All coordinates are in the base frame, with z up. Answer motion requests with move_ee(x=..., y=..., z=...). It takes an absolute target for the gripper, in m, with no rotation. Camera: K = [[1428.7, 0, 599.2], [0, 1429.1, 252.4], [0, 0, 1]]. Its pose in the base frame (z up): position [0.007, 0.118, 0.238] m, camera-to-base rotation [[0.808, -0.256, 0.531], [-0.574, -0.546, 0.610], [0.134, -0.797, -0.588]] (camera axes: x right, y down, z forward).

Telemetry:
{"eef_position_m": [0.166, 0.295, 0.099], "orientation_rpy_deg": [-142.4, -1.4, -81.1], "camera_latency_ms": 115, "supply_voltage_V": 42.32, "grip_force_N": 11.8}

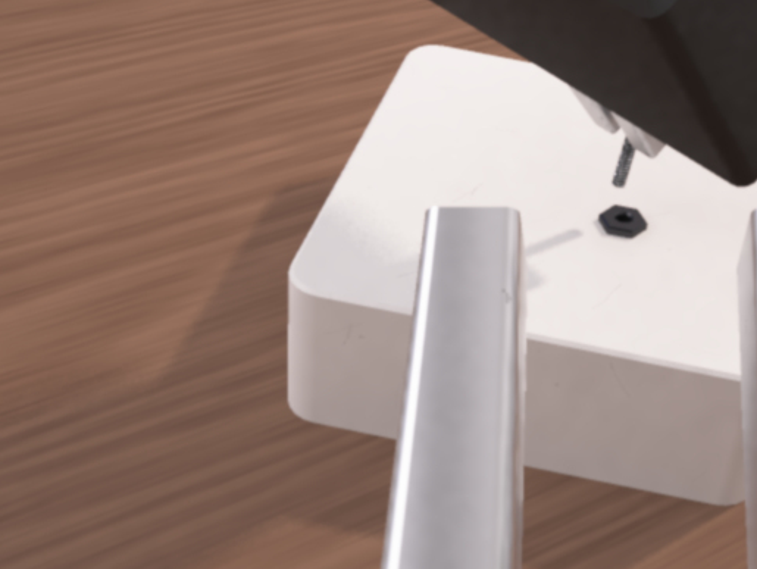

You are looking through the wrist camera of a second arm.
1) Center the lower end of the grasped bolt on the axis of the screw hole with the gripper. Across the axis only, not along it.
move_ee(x=0.167, y=0.293, z=0.099)
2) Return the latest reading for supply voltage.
42.32 V
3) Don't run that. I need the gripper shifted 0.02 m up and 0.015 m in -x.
move_ee(x=0.151, y=0.295, z=0.119)
